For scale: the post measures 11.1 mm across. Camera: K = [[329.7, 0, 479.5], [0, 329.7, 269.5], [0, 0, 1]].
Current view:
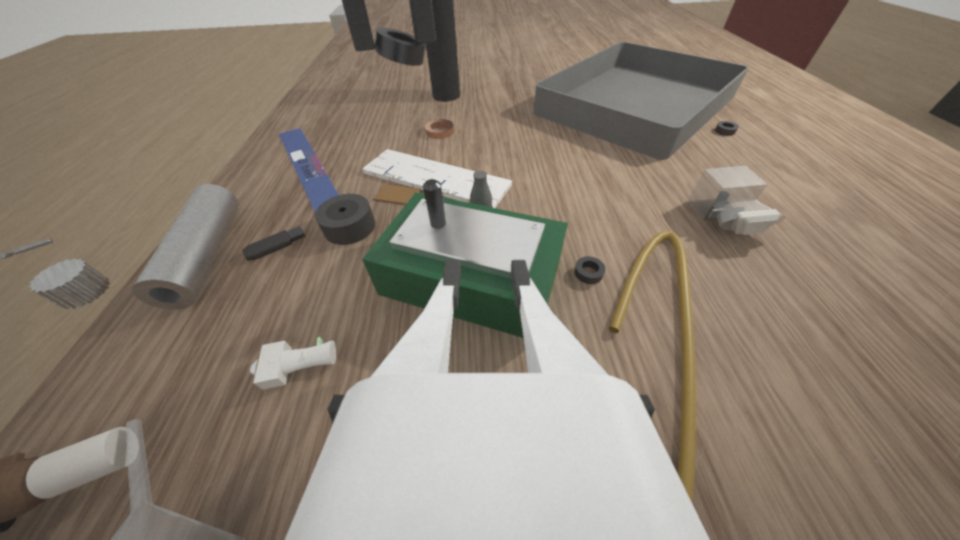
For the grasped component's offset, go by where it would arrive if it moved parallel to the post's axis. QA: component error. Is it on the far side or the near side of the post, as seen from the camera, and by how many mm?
Far side, 4.6 mm
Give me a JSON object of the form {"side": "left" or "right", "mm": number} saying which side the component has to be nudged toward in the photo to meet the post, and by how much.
{"side": "right", "mm": 4.7}
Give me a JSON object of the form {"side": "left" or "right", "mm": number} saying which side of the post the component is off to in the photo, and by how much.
{"side": "left", "mm": 4.7}
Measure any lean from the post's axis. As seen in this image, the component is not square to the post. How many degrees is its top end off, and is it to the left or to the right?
19.4 degrees, to the right
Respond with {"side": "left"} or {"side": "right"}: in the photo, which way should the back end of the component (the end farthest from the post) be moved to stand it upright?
{"side": "left"}
